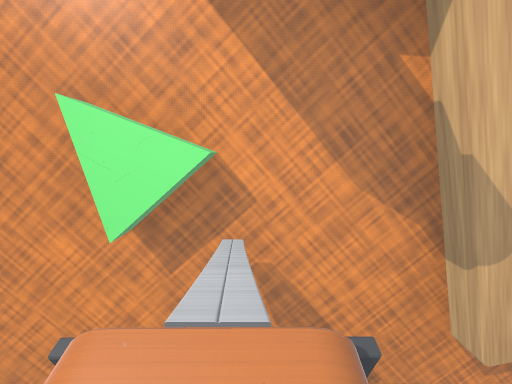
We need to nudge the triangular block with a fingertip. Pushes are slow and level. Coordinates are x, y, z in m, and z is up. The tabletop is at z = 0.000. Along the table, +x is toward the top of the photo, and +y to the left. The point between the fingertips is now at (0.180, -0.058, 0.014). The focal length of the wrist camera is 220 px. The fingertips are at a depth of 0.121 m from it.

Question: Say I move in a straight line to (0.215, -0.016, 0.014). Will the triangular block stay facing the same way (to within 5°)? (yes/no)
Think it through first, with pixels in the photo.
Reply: The push goes from (233, 243) to (151, 179).
In the photo, it goes mostly left.
The center of mass is at (136, 164).
The push's line passes through the center of mass.
Pushing left, through the center of mass, slides it with almost no turn.
Answer: yes
